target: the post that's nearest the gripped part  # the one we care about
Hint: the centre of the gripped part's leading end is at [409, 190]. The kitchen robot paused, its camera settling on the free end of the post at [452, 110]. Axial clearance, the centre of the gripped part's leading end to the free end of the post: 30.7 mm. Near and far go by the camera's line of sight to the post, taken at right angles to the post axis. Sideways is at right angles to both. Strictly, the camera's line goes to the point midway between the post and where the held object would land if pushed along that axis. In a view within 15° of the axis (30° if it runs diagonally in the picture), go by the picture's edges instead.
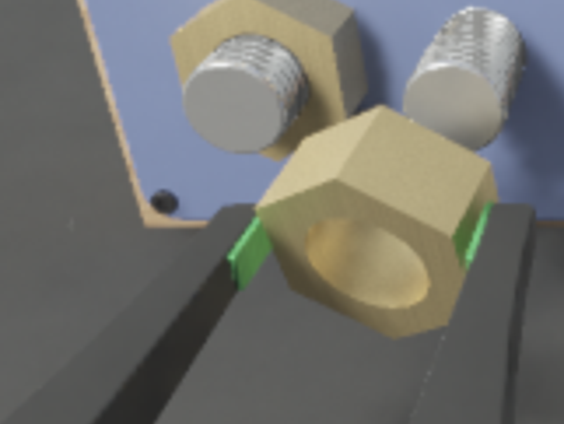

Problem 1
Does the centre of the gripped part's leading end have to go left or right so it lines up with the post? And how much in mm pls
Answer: 0.6 mm right
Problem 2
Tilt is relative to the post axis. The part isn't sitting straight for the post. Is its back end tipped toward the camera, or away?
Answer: Away
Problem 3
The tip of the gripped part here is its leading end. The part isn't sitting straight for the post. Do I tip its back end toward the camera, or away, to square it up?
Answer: Toward
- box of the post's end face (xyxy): [404, 66, 500, 152]
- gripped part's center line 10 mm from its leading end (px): [385, 233]
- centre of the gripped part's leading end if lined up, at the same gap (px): [415, 187]
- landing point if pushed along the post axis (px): [448, 113]
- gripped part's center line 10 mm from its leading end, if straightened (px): [394, 220]
